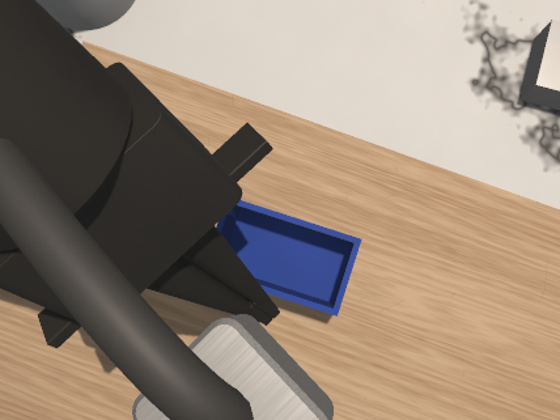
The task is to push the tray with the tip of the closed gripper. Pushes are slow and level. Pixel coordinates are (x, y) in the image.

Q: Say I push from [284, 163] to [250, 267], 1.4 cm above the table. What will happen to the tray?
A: It slides, and turns counterclockwise by about 40° (seen from above).

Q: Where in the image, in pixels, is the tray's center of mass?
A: [284, 255]

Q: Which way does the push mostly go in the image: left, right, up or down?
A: down
